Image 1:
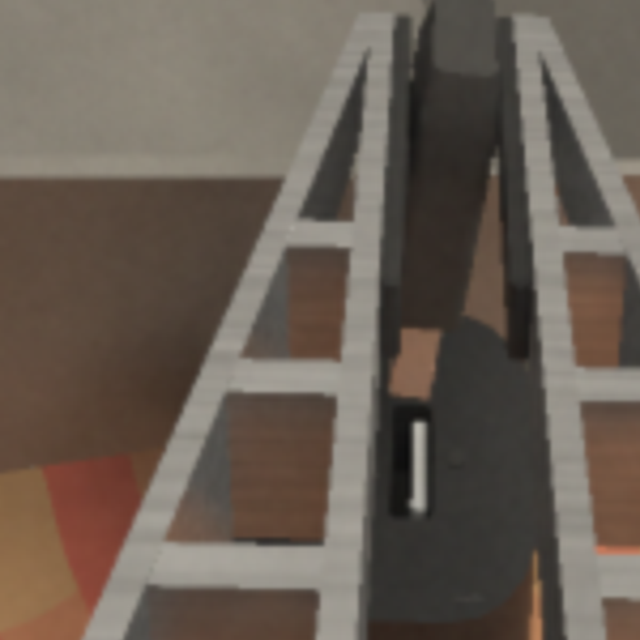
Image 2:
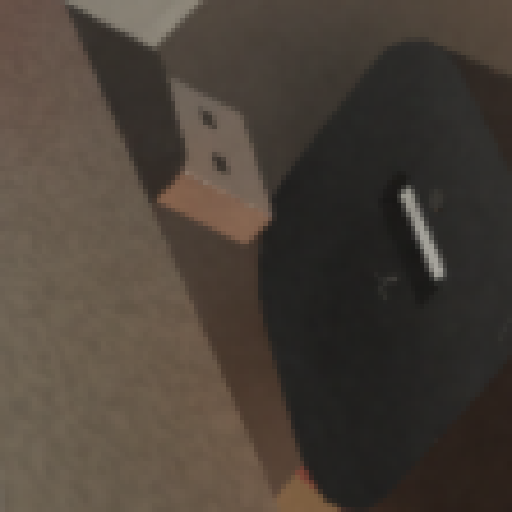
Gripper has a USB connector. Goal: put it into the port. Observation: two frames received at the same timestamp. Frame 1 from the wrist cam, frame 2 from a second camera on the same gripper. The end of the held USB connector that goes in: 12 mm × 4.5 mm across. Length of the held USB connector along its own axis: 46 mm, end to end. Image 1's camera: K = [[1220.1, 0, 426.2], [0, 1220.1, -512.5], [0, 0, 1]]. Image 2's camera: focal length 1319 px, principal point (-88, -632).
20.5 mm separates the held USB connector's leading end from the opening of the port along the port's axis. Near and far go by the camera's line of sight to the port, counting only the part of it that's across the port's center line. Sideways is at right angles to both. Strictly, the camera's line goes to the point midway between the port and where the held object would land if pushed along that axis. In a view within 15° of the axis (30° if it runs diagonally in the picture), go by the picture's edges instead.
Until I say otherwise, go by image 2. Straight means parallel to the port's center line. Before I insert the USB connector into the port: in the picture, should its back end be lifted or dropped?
Dropped
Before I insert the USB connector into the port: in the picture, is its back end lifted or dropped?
Lifted
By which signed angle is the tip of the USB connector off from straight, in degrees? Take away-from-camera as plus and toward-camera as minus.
+5°
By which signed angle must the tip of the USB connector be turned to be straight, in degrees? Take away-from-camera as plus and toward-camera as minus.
-5°
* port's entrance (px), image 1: (411, 459)
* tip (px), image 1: (410, 344)
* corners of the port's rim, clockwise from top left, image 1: (392, 405), (433, 406), (432, 519), (388, 517)
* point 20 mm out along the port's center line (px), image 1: (413, 341)
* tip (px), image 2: (244, 177)
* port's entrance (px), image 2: (410, 235)
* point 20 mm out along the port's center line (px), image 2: (248, 171)
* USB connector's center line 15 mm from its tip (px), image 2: (126, 117)
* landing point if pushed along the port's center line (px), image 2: (411, 243)
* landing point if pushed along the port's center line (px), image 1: (408, 465)
